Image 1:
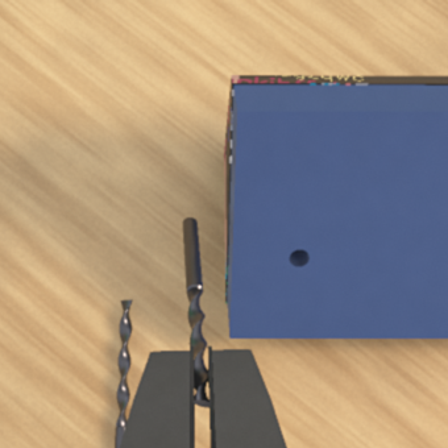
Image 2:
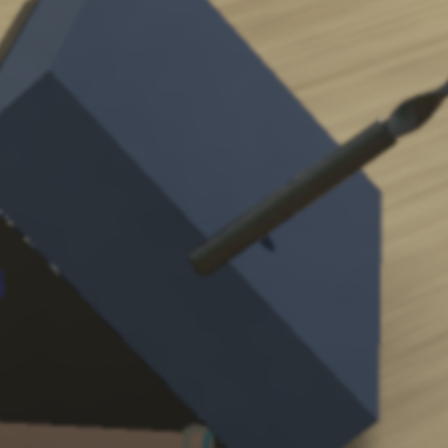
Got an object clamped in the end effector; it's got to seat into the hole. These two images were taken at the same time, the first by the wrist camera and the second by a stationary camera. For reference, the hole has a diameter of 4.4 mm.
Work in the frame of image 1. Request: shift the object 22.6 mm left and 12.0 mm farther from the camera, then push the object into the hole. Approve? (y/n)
No. That move goes the wrong way. Tilt the object's back end 4 degrees closer to the camera, pivoting on its leading end. Shift the object 22.6 mm right and 12.0 mm farther from the camera. Then guide it straight in.
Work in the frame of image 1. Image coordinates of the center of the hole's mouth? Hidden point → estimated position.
(299, 258)
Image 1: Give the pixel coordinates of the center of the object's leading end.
(189, 222)
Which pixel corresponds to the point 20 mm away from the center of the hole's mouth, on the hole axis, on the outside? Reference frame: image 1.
(309, 307)
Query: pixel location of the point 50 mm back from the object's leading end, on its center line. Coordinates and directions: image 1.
(201, 377)
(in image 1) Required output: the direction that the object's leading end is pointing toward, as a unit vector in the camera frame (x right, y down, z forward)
[-0.04, -0.61, 0.79]
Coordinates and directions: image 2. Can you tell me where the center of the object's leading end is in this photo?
(195, 265)
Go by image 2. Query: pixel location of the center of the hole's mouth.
(262, 237)
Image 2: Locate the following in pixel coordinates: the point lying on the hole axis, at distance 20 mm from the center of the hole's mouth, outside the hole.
(393, 134)
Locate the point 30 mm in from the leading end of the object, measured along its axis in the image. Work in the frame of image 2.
(427, 103)
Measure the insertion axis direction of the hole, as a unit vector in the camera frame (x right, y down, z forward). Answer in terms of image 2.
[-0.73, 0.59, 0.35]
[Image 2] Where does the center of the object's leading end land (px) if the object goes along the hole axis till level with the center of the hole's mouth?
(194, 267)
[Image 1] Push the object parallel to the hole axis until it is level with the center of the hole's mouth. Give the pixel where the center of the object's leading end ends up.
(189, 222)
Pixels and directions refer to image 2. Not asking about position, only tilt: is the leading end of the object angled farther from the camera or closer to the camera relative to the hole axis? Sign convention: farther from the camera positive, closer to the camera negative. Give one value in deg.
-3
